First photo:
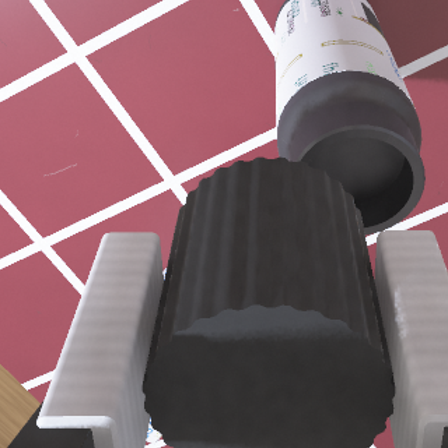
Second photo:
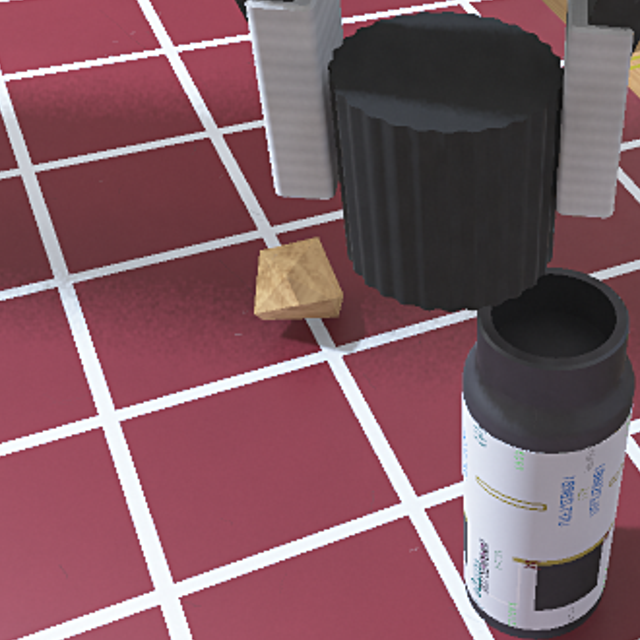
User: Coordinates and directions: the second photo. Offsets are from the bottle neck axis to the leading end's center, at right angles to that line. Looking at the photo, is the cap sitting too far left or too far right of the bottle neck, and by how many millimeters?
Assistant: Too far left, 17.3 mm

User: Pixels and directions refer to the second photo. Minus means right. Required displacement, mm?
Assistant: -17.3 mm
